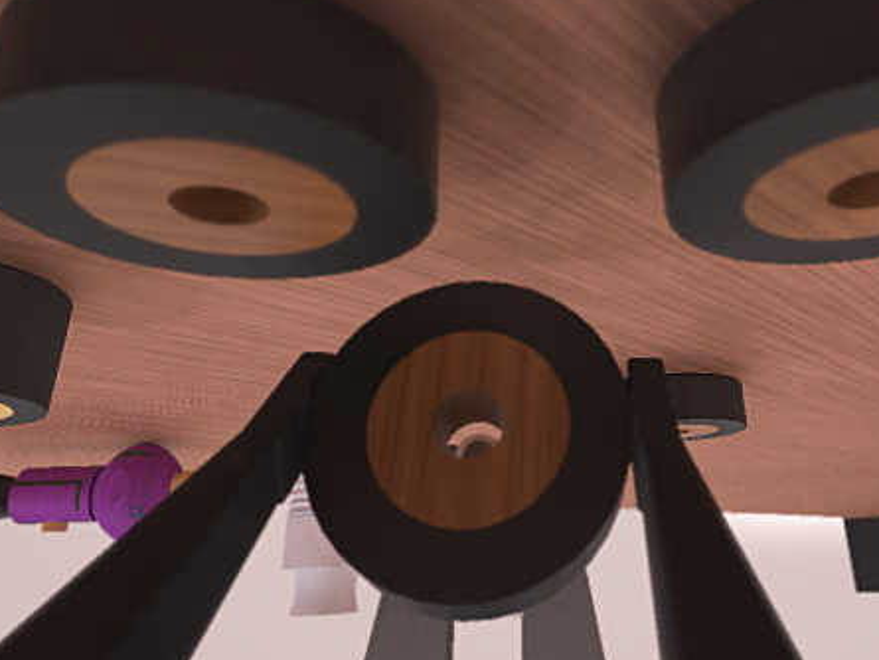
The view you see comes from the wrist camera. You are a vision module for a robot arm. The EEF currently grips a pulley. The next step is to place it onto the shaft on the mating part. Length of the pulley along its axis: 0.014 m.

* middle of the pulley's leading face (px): [477, 454]
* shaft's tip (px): [478, 455]
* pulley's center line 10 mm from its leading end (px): [471, 432]
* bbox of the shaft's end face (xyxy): [462, 439, 494, 471]
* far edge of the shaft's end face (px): [474, 440]
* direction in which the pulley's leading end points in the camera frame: [0.01, 0.59, 0.81]
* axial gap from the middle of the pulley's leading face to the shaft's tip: 1 mm
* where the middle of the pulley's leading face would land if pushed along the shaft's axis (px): [478, 456]
